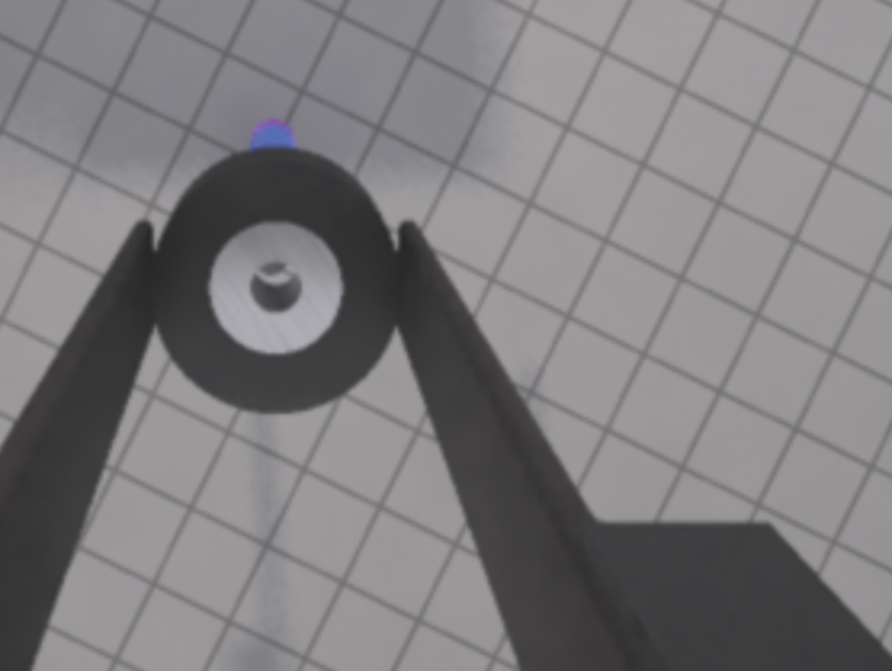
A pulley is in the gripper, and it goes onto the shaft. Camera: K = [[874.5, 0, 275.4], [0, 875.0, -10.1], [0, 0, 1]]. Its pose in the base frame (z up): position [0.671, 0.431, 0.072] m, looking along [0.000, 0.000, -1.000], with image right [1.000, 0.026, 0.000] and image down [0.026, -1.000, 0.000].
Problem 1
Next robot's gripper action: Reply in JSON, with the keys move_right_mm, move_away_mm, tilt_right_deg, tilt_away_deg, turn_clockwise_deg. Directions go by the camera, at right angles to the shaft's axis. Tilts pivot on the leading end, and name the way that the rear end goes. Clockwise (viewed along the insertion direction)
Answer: {"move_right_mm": -1.0, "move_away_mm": 0.4, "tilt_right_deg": 0, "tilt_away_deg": 0, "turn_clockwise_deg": 0}

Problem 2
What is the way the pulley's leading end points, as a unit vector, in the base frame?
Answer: [0.00, 0.00, -1.00]

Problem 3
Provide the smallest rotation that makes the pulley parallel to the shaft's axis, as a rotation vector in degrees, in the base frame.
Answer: [0, 0, 0]

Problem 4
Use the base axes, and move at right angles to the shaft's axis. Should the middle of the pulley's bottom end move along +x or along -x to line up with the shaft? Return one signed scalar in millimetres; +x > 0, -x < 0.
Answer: -1.0

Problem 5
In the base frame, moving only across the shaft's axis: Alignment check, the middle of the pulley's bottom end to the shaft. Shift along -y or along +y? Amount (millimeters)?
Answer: -y, 0.4 mm

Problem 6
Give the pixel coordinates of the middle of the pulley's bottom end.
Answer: (275, 260)

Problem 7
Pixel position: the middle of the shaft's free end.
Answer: (270, 258)

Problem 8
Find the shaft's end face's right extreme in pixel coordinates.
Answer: (287, 258)

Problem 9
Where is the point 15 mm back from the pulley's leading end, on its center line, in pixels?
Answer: (275, 287)

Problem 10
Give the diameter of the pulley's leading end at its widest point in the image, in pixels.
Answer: 231 px

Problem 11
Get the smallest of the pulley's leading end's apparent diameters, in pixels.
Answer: 228 px

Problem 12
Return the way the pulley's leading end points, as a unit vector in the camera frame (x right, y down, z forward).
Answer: [0.00, 0.00, 1.00]

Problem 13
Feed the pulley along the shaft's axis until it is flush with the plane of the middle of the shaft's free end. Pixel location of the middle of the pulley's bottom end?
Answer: (275, 256)

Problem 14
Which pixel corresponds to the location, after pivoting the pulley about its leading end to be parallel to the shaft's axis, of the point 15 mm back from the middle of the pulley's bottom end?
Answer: (275, 287)

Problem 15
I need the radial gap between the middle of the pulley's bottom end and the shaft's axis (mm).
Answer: 1.1 mm
